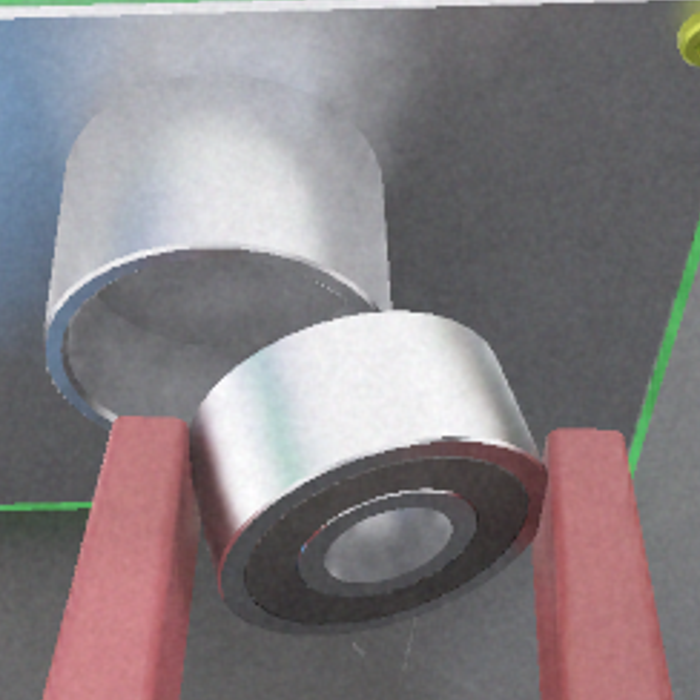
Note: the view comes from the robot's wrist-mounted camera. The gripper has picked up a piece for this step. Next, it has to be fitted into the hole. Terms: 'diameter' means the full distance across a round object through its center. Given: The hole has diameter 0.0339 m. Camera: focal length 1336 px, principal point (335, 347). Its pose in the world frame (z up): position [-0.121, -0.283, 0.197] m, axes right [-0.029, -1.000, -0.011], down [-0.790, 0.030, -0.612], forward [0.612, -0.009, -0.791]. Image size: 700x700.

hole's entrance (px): (219, 362)
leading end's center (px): (345, 422)
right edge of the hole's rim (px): (370, 361)
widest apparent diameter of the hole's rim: 302 px
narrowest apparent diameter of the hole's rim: 182 px
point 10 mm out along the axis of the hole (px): (217, 436)
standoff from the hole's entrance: 13 mm
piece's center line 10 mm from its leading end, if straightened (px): (349, 506)
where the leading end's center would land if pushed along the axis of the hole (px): (341, 325)
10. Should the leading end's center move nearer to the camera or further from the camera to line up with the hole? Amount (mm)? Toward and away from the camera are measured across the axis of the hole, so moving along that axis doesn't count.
further, 6 mm
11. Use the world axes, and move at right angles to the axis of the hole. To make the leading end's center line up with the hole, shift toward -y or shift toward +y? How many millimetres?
+y, 14 mm
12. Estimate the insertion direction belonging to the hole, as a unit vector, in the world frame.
[1.00, 0.00, 0.00]
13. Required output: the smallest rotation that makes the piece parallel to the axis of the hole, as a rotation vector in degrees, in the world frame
[0, -1, -14]
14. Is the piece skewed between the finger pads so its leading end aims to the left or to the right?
left
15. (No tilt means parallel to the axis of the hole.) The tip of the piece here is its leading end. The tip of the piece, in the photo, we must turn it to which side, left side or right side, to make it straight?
right
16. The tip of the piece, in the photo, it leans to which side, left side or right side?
left
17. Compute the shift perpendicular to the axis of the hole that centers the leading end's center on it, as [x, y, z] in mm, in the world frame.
[0.0, 13.8, -5.9]
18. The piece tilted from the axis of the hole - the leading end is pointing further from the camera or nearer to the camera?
further
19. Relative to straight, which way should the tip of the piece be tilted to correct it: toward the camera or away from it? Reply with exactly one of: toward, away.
toward
